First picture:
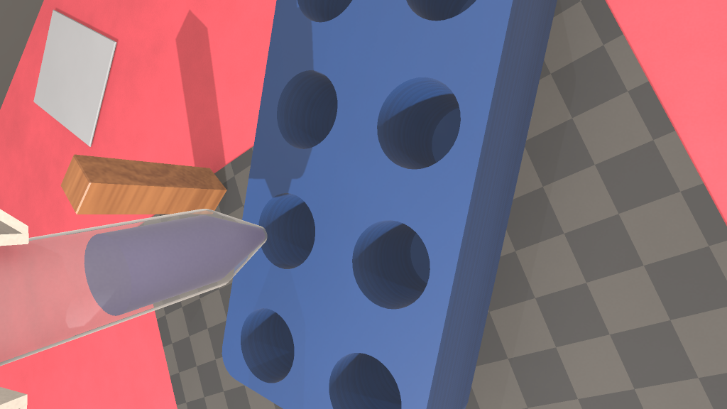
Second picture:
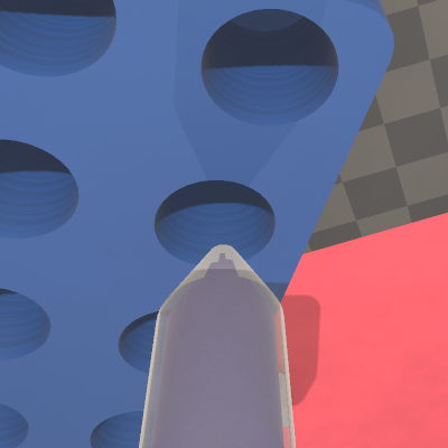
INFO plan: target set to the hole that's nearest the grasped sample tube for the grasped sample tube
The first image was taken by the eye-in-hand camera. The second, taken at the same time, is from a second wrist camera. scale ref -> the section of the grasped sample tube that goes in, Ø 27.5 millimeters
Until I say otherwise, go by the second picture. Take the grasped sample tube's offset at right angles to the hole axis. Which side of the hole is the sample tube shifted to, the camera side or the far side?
The camera side, 1 mm.

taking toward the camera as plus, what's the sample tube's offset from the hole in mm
+1 mm

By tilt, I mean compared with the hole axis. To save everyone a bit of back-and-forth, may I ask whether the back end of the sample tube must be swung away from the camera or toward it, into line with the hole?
Away

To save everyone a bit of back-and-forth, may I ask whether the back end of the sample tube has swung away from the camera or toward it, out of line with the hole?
Toward

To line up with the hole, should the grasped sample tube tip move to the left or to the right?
Left

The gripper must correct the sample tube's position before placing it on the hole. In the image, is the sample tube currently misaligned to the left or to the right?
To the right

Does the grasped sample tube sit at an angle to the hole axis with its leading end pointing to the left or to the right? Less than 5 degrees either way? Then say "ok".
ok

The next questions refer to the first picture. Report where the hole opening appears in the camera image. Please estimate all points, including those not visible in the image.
[285, 231]

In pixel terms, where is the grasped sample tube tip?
[260, 234]

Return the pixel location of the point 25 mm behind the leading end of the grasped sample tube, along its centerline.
[208, 248]

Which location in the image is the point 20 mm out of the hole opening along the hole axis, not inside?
[248, 232]

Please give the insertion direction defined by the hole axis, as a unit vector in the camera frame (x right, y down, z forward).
[0.54, 0.01, 0.84]

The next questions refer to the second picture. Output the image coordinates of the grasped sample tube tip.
[222, 255]

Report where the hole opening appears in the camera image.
[215, 225]

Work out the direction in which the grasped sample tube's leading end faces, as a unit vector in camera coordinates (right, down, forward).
[-0.19, -0.46, 0.87]

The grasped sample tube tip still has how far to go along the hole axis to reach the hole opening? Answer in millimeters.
12 mm

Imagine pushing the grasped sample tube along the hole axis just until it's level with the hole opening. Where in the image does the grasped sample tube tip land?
[223, 222]

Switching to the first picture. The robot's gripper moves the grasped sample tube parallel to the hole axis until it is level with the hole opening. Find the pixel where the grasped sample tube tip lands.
[282, 233]
